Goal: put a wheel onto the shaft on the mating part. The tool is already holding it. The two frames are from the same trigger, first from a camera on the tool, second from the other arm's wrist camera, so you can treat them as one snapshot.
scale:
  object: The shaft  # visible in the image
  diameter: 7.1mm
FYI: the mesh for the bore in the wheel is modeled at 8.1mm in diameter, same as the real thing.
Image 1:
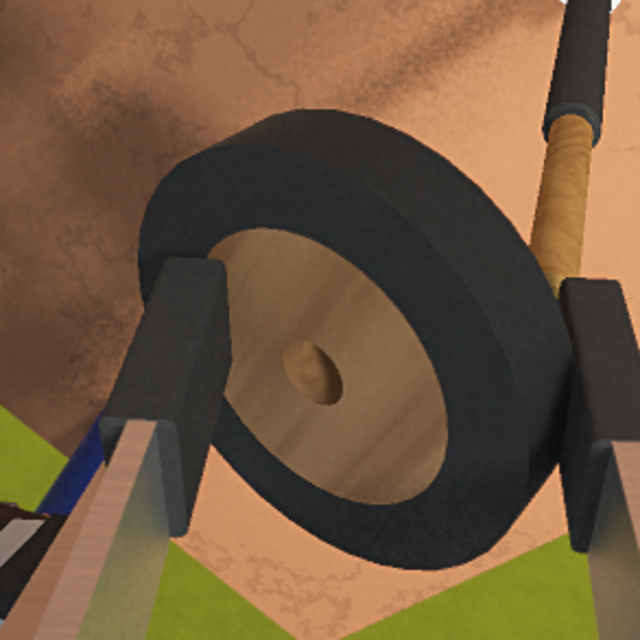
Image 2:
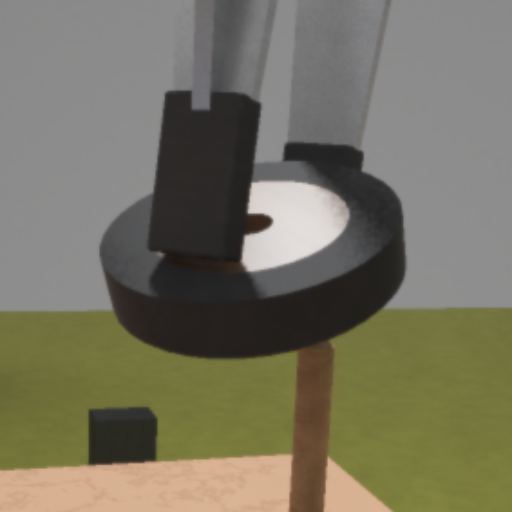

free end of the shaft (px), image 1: (548, 301)
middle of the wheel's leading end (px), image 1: (373, 322)
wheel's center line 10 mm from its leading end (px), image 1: (317, 368)
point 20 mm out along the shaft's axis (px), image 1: (533, 409)
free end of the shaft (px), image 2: (316, 339)
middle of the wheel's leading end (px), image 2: (258, 280)
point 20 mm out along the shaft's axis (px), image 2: (323, 235)
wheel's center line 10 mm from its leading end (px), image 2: (250, 228)
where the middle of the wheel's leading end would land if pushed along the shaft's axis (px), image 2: (255, 354)
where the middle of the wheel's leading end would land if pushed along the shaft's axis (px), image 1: (397, 259)

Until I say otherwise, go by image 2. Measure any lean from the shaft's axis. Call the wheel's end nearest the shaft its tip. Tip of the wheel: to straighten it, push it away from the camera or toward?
Toward

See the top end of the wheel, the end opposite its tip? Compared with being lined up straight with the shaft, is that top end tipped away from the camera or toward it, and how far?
Toward the camera, 21 degrees.

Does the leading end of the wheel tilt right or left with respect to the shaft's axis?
right

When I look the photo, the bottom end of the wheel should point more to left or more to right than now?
left

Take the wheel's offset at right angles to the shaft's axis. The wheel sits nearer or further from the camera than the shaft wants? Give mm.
Nearer, 15.9 mm.

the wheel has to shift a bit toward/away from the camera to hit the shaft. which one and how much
away, 15.9 mm
